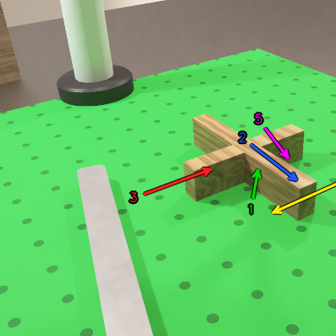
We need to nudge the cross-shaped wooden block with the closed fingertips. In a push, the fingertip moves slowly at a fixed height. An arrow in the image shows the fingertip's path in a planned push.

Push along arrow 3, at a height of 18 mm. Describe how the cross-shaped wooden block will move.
It slides along with almost no turn.
